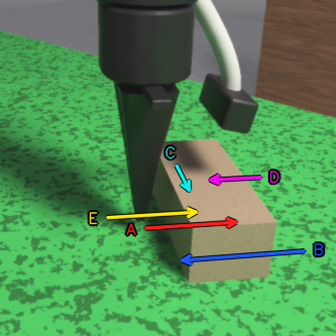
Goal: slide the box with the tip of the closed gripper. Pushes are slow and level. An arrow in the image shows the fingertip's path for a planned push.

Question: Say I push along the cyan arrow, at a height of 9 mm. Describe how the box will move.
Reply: It slides along with almost no turn.

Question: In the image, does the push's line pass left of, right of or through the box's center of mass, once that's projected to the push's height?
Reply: Through it

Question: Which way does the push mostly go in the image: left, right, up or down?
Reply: down
